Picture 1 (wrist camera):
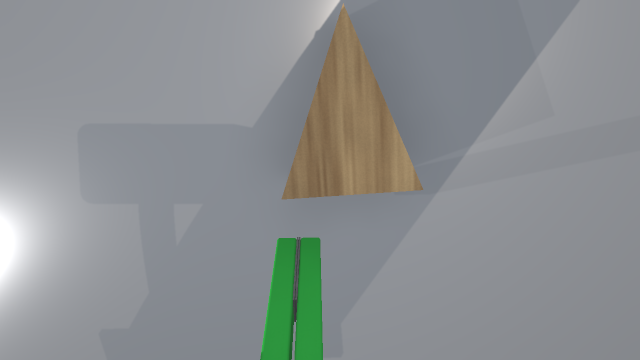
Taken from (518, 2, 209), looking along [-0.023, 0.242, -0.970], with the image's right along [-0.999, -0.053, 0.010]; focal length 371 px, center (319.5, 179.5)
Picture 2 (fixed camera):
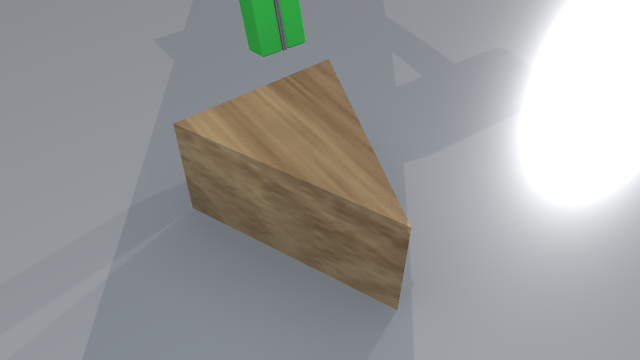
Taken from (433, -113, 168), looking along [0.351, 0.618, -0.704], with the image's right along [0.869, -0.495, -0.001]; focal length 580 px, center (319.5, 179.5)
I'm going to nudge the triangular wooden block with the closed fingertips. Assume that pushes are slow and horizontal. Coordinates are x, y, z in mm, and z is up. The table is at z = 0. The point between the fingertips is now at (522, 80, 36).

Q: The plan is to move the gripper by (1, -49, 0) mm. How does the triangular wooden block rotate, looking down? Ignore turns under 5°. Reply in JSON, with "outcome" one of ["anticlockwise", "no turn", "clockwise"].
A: {"outcome": "clockwise"}
